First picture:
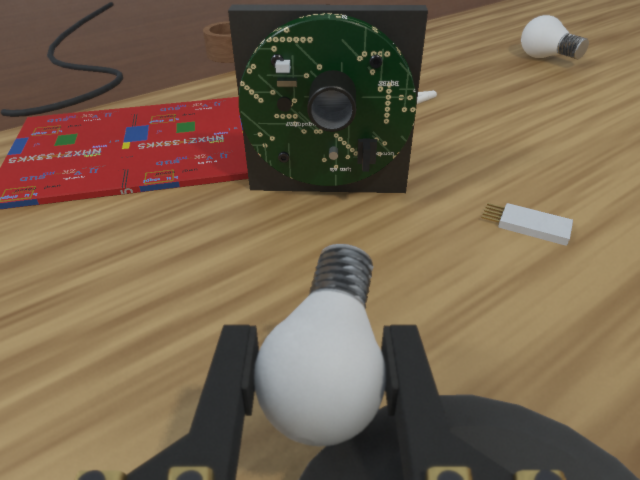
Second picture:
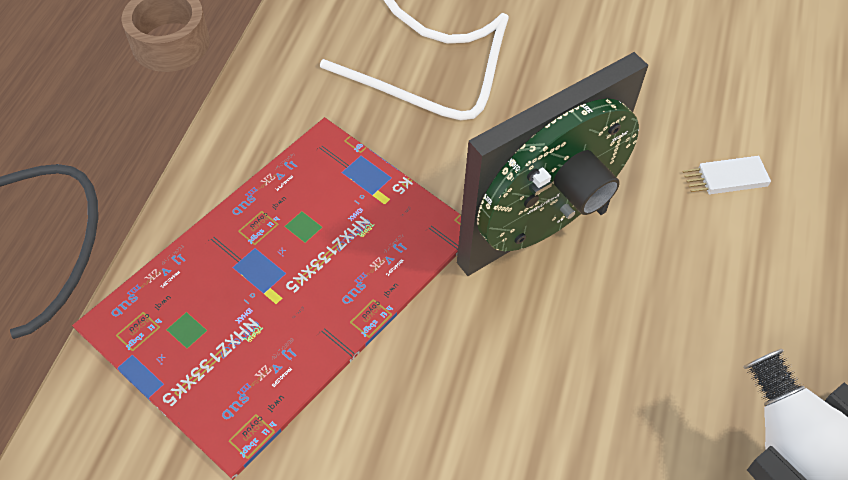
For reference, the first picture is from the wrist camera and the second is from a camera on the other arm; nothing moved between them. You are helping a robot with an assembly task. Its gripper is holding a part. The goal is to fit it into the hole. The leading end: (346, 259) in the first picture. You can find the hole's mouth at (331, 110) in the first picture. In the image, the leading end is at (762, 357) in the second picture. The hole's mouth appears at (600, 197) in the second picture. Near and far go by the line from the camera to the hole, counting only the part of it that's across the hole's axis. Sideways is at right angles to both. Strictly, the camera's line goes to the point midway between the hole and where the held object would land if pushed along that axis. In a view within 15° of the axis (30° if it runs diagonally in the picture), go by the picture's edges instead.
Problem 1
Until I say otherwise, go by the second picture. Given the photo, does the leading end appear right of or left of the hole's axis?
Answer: right
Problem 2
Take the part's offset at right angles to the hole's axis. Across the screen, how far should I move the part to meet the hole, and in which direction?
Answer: 2.3 mm to the left
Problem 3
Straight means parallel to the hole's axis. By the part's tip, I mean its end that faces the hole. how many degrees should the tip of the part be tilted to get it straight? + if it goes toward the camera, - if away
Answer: -5°
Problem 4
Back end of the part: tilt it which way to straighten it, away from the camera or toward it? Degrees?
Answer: Toward the camera, 5°
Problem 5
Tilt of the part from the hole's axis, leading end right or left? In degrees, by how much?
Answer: right, 15°
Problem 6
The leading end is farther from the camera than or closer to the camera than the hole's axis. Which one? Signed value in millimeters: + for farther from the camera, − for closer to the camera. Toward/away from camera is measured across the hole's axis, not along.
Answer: +7.5
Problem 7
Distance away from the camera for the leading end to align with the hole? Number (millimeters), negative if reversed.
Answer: -7.5
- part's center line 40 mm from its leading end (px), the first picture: (310, 418)
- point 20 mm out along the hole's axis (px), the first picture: (329, 136)
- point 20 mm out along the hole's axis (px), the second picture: (638, 237)
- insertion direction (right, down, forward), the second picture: [-0.56, -0.70, 0.44]
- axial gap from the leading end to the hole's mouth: 74.0 mm
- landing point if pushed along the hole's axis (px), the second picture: (610, 198)
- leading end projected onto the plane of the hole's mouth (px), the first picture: (347, 123)
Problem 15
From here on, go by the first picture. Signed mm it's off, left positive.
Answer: -6.0 mm
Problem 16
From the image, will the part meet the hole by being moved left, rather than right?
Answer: Yes
